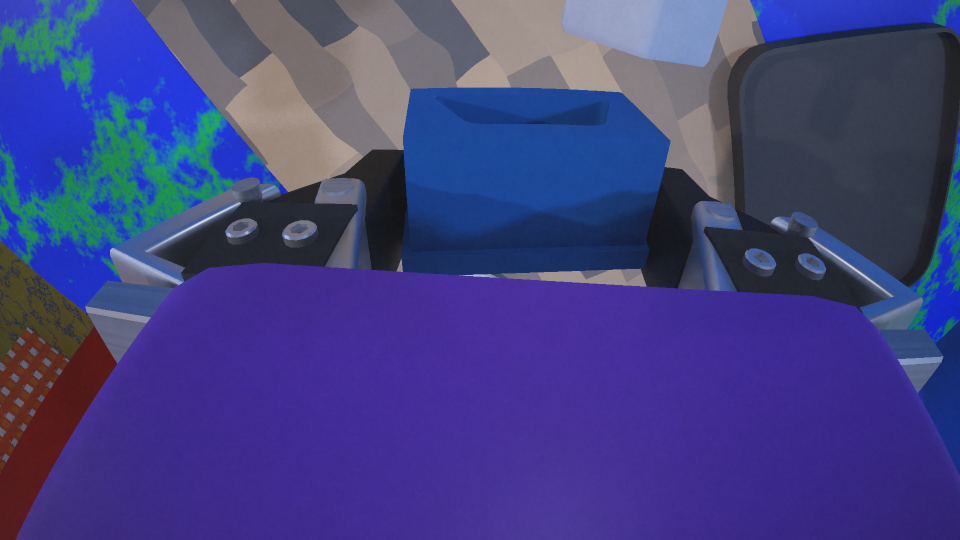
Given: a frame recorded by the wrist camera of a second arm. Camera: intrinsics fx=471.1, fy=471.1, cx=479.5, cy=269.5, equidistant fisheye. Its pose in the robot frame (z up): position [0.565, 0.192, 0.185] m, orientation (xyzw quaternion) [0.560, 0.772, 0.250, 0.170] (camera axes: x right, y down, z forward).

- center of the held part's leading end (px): (647, 49)
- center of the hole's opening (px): (530, 108)
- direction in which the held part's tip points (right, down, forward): [-0.16, 0.77, 0.62]
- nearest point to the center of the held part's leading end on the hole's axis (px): (535, 42)
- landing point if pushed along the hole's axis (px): (637, 110)
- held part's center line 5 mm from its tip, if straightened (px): (651, 21)

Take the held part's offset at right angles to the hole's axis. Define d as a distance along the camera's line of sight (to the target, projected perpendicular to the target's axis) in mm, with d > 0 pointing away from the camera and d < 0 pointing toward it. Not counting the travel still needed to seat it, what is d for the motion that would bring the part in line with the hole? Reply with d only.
-7.4

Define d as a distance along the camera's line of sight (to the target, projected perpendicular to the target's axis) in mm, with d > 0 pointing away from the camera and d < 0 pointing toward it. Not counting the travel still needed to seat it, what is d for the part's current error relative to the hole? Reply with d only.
7.4

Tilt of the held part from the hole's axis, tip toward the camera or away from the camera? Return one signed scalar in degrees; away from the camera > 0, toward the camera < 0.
-2

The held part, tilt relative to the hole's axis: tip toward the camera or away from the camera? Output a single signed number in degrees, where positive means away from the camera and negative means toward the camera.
-2

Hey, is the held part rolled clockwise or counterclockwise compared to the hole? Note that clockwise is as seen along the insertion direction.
counterclockwise

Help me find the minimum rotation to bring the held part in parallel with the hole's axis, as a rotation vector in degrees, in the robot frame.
[0, 1, 8]

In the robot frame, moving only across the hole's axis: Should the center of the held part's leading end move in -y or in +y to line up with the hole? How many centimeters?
-y, 1.83 cm

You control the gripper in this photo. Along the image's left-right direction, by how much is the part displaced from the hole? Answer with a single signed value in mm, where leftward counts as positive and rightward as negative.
-17.9 mm

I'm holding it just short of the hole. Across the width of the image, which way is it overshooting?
To the right.

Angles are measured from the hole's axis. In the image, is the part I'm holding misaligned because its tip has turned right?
No

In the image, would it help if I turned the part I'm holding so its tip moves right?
Yes

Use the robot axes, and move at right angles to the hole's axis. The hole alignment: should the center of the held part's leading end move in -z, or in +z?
+z

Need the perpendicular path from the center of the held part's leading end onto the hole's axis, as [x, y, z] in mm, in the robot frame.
[5.8, -18.3, 2.6]

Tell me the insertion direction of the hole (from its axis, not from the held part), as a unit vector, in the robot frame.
[0.95, 0.29, -0.07]
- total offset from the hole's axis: 1.93 cm
